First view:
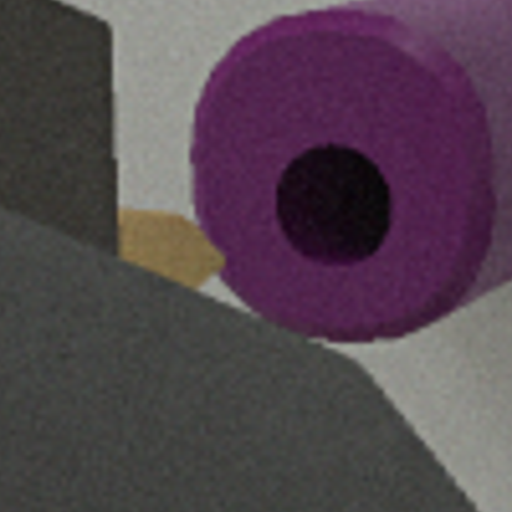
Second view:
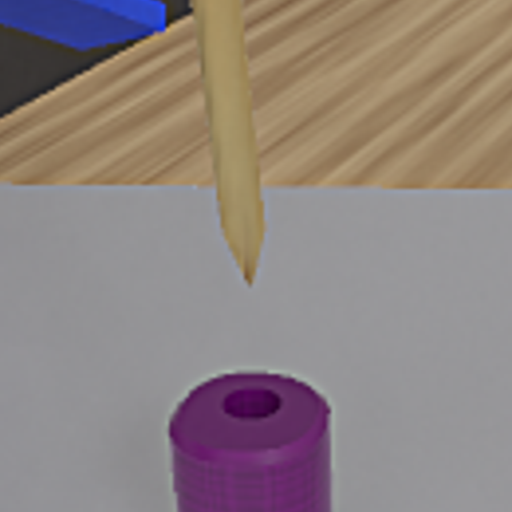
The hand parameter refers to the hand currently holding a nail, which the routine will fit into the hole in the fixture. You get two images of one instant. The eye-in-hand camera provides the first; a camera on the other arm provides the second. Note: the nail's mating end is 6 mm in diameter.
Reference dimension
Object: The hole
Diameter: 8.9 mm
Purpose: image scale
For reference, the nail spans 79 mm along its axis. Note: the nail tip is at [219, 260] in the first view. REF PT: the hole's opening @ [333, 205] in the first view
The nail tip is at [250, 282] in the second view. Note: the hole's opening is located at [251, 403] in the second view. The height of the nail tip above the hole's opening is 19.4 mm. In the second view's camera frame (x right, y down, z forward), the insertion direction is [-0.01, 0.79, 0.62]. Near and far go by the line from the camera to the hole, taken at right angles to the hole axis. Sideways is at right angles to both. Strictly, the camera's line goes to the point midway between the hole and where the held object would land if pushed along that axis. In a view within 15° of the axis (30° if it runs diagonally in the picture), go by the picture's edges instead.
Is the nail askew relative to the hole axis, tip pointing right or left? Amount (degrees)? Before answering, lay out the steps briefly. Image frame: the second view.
Tip at [250, 282]
30 mm back along its center line: [227, 90]
If it were straight, that would be at [237, 71]
The difference has a component of 11.4 px left
At about 7.94 px/mm, that's 11.4 / 7.94 = 1.4 mm
Its rear end leans asin(1.4 / 30) = 3° that way, so its tip points right
Answer: 3° right
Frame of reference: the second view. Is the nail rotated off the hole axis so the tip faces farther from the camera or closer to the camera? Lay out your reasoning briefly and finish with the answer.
Tip at [250, 282]
30 mm back along its center line: [227, 90]
If it were straight, that would be at [237, 71]
The difference has a component of 14.5 px closer to the camera
At about 2.89 px/mm, that's 14.5 / 2.89 = 5.0 mm
Its rear end leans asin(5.0 / 30) = 10° that way, so its tip points farther from the camera
Answer: farther
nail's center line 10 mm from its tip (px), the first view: [156, 258]
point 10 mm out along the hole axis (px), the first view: [281, 226]
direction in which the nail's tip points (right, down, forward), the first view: [0.50, 0.06, 0.86]
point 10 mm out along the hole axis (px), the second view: [248, 344]
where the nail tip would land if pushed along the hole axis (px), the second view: [257, 400]
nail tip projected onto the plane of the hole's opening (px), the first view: [325, 217]
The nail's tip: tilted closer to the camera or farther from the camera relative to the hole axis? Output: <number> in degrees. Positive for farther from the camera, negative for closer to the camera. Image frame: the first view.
4
